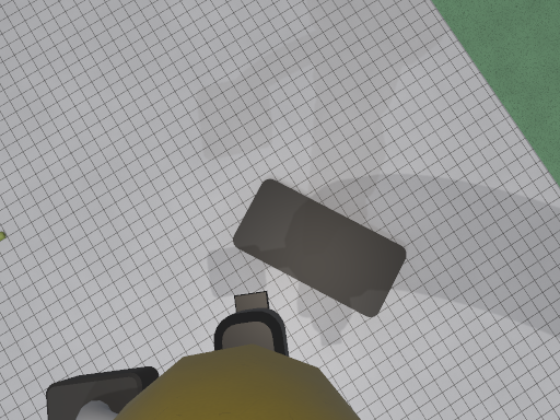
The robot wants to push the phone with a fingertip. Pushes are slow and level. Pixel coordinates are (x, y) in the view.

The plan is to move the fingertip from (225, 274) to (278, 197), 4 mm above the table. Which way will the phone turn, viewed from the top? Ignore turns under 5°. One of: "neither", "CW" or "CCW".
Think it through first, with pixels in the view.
In the view, it goes mostly up.
The center of mass is at (319, 247).
The push's line passes left of the center of mass.
Pushing up, left of the center of mass, turns it clockwise.
Answer: CW
